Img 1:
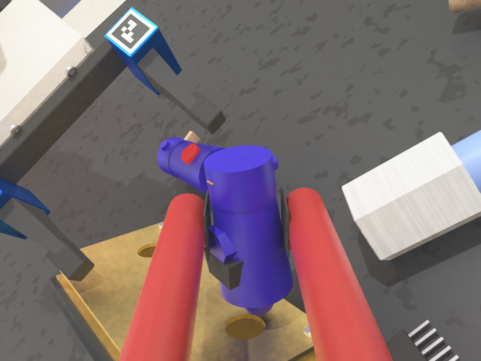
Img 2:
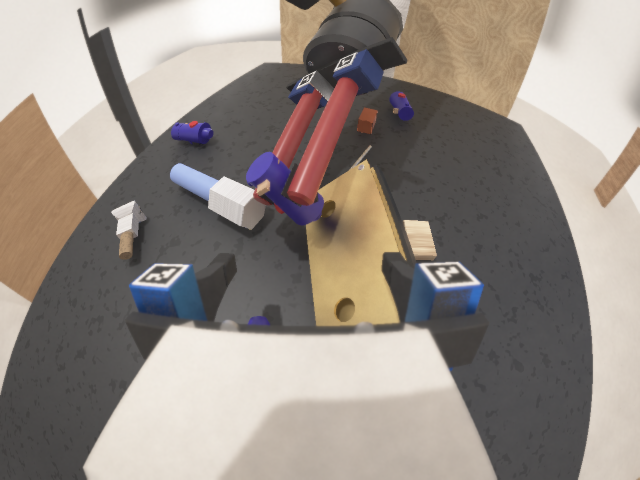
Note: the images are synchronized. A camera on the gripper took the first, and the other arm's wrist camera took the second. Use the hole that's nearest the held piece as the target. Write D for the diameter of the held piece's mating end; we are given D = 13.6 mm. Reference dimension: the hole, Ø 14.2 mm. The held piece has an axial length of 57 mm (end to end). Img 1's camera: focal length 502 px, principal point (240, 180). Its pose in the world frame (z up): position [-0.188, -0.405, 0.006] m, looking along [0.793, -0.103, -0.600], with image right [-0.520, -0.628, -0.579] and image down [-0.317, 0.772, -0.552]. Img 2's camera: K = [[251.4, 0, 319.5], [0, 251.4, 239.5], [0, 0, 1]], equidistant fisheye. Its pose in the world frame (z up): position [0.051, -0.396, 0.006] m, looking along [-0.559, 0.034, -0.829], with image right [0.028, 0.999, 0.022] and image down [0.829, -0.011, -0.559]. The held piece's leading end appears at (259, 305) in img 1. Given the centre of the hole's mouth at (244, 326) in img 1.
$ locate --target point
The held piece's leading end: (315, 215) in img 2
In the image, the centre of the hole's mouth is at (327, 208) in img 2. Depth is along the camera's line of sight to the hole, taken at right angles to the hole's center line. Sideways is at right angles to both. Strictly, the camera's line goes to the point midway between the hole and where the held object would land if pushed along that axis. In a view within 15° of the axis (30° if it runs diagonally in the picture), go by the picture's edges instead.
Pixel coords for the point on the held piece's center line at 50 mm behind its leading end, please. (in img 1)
(240, 179)
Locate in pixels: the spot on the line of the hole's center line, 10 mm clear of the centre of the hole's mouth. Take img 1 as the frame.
(243, 302)
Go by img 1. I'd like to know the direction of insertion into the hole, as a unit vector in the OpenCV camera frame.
[0.07, 0.93, 0.35]
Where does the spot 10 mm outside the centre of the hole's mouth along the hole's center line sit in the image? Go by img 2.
(318, 202)
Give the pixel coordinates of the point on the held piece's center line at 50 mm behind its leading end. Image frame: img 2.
(267, 173)
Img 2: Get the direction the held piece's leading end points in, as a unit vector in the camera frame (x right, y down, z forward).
[0.55, 0.43, 0.72]
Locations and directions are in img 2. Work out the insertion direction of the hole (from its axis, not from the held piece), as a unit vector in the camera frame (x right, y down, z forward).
[0.62, 0.38, 0.68]
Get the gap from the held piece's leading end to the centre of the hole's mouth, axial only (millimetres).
3 mm
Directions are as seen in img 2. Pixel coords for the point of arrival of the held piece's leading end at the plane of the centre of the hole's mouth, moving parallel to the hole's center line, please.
(318, 217)
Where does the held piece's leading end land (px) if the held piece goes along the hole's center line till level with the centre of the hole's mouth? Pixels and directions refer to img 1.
(259, 313)
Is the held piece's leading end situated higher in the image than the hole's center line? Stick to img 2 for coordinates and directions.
no
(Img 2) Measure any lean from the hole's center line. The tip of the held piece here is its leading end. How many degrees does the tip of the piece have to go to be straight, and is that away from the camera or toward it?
2.2°, toward the camera
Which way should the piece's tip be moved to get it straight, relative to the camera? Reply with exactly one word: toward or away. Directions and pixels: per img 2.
toward
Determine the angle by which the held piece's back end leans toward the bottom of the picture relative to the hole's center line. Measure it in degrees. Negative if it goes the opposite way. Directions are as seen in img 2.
-5.0
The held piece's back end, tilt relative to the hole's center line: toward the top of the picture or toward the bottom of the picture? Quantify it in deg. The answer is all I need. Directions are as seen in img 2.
up, 5.0°
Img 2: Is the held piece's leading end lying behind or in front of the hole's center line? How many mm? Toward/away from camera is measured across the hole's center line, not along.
behind, 2 mm
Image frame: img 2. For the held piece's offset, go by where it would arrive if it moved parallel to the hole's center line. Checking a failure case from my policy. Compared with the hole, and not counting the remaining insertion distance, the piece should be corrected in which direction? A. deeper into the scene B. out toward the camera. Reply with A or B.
B
